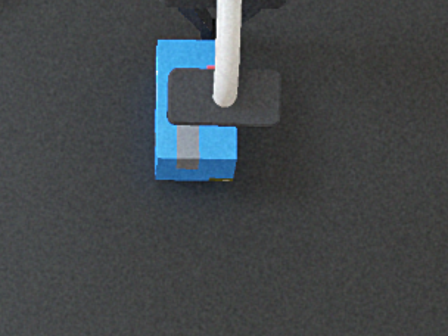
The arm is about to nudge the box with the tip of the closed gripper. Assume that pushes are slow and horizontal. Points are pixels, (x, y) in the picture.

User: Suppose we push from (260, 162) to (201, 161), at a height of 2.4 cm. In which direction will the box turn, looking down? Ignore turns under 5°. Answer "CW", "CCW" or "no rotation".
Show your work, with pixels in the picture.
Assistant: In the picture, it goes mostly left.
The center of mass is at (194, 110). Projected to the push's height, it's at (195, 106).
The push's line passes below the center of mass.
Pushing left, below the center of mass, turns it clockwise.
Answer: CW
